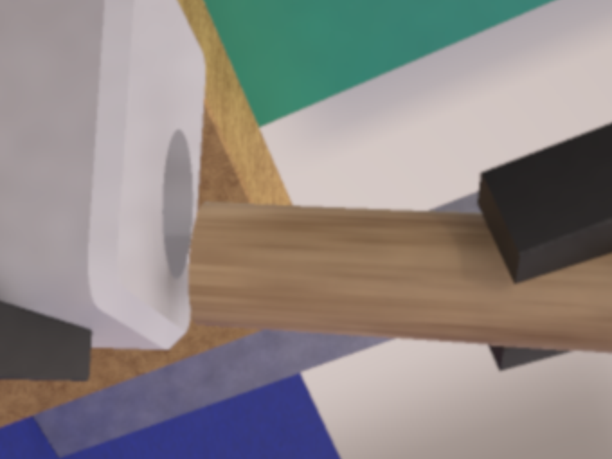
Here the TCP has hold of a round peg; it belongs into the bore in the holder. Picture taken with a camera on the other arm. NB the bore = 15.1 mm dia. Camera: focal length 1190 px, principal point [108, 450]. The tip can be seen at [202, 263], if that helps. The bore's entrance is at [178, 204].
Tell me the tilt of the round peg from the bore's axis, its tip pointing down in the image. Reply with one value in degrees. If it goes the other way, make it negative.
-2
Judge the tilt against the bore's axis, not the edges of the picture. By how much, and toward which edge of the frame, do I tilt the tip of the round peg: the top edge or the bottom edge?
2° toward the bottom edge
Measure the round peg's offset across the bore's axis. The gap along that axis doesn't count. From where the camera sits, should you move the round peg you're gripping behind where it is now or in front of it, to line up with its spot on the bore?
Behind
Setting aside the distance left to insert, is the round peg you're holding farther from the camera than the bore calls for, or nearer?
Nearer
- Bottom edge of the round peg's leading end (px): [198, 324]
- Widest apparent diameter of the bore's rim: 149 px
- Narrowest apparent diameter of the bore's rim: 31 px
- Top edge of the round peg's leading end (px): [205, 202]
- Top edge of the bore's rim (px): [180, 129]
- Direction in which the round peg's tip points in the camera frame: [-0.96, -0.10, 0.28]
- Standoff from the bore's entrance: 3 mm
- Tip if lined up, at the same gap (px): [207, 205]
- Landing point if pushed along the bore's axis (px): [173, 263]
